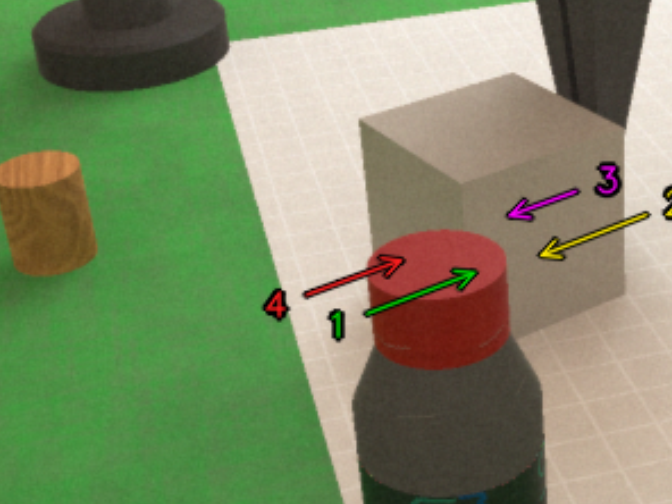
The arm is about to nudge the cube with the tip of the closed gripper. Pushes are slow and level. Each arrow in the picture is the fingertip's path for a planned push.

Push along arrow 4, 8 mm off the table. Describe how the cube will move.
It slides, and turns clockwise by about 10° (seen from above).
